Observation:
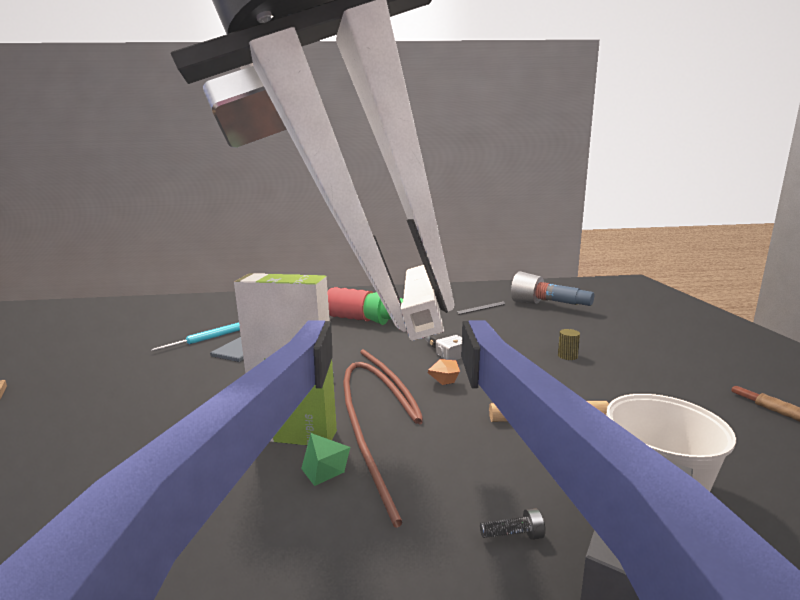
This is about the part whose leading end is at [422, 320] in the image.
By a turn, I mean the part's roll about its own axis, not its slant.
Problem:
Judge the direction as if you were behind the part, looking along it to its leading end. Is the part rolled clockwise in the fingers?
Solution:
No
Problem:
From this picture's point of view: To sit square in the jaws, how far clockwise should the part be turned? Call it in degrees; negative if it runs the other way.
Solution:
-4
